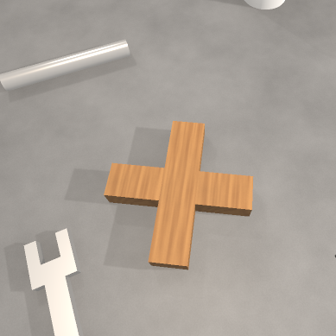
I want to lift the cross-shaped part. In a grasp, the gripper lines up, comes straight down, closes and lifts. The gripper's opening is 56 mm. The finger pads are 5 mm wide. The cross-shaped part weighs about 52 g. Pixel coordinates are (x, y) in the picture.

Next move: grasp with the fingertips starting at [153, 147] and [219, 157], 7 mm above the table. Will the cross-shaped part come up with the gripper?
Yes.
